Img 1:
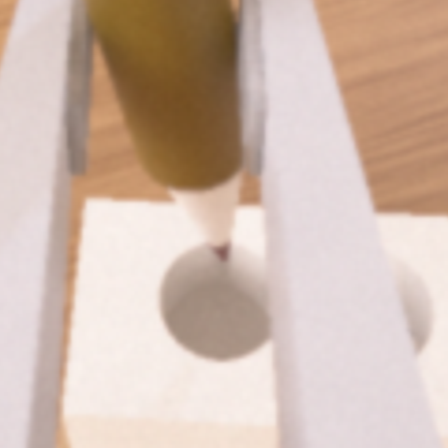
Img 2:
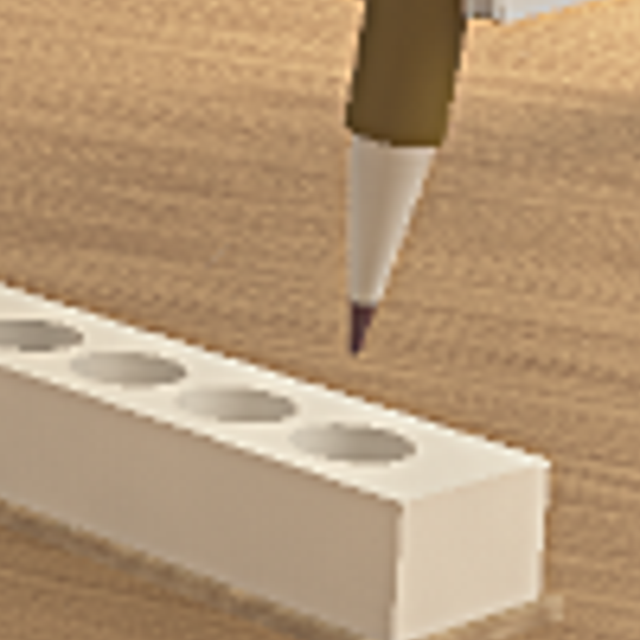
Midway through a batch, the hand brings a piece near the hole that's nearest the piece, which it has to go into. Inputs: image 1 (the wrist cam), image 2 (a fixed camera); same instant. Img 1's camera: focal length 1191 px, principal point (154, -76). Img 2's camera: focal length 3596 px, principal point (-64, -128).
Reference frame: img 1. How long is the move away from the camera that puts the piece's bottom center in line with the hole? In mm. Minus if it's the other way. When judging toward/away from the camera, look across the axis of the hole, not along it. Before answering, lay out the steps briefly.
Img 1: bottom at (224, 257), hole at (220, 299)
Img 2: bottom at (353, 354), hole at (352, 443)
Let g be the gap along the axis, d the offset away from img 1's camera, and s the offset to the right in img 1
s ≈ 0.3 mm
In img 1 it looks 7.3 mm out along the axis: 0.38 g + 0.93 d = 7.3
In img 2 it looks 16.1 mm out along the axis: 0.96 g - 0.22 d + 0.19 s = 16.1
Solving: g = 16.9 mm, d = 0.9 mm
Final answer: -0.9
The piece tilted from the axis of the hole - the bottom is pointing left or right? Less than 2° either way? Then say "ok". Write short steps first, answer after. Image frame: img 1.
Bottom at (224, 257)
50 mm back along its center line: (188, 115)
If it were straight, that would be at (233, 114)
The difference has a component of 44.3 px left
At about 6.75 px/mm, that's 44.3 / 6.75 = 6.6 mm
Its top leans asin(6.6 / 50) = 8° that way, so its bottom points right
Final answer: right
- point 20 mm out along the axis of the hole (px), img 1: (222, 255)
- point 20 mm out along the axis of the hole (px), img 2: (359, 338)
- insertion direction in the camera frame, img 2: [-0.05, 0.99, 0.15]
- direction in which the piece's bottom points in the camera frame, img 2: [-0.14, 0.96, 0.24]
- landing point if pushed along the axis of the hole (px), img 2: (347, 443)
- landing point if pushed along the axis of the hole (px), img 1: (222, 294)
